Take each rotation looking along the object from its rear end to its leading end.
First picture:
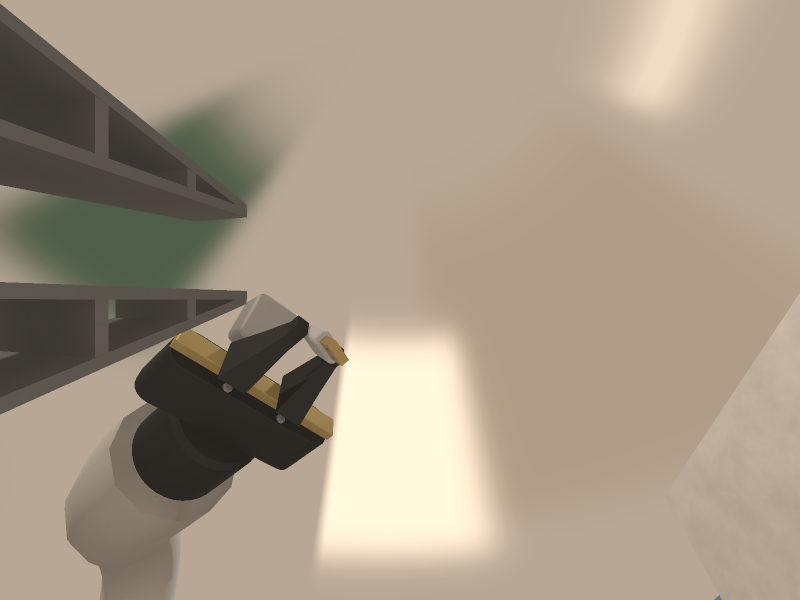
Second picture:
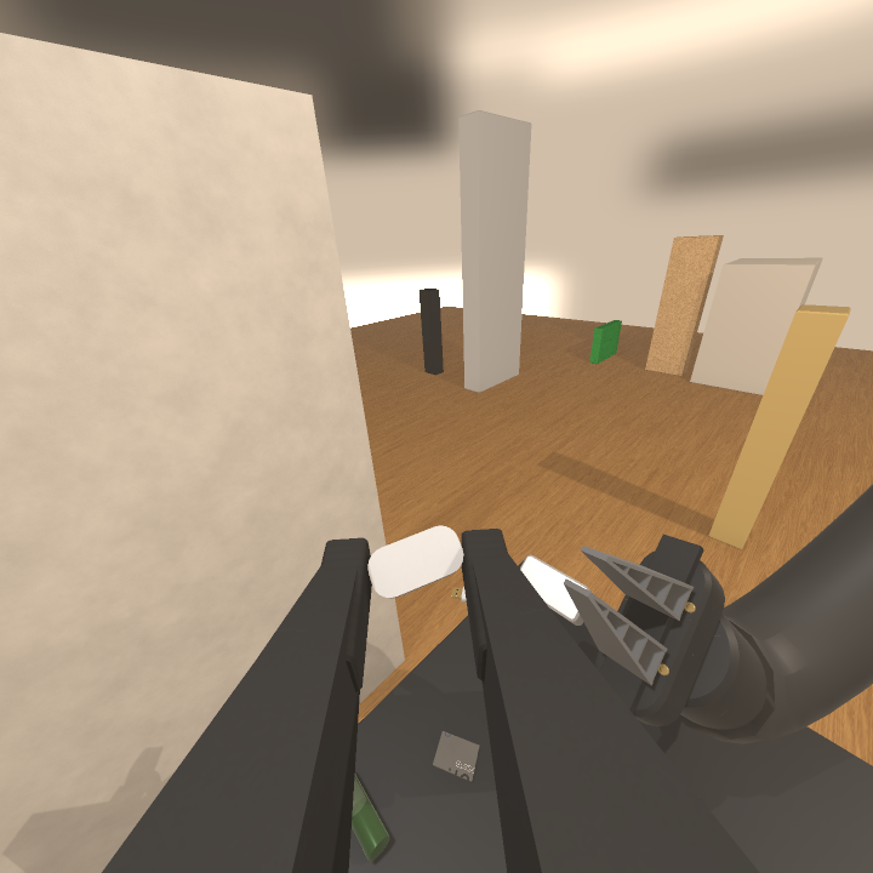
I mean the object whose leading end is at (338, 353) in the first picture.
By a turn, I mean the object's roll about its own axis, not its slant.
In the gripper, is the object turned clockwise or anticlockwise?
anticlockwise
